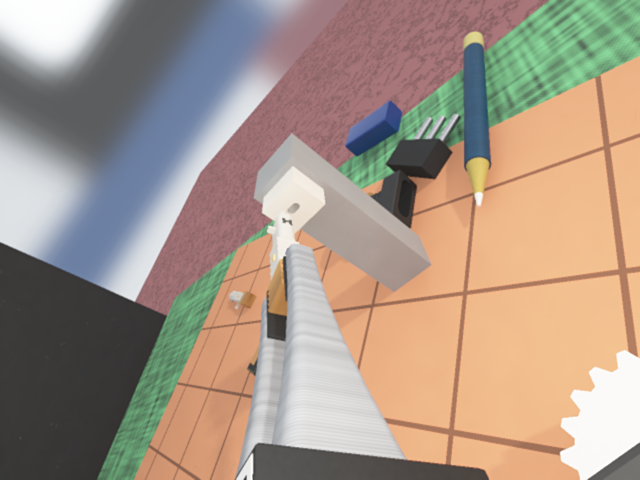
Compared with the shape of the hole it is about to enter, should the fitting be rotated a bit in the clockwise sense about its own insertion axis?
Yes
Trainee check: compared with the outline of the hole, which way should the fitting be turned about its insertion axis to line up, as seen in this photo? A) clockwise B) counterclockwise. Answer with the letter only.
A
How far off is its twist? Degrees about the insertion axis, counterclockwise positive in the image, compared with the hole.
+19.5
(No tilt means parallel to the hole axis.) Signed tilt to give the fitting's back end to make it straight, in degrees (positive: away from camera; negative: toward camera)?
+5.8°
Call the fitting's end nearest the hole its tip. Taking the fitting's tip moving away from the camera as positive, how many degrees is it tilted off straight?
5.8°
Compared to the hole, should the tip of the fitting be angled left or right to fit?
Right.
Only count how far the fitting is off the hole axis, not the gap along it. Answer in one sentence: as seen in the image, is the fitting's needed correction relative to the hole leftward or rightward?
Its needed correction is rightward.
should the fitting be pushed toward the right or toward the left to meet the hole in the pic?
toward the right
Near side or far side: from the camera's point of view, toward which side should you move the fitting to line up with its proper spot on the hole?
Near side
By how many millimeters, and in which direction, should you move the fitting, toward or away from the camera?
2.1 mm toward the camera
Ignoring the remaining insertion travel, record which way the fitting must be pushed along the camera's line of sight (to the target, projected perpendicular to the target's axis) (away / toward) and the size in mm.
Toward, 2.1 mm
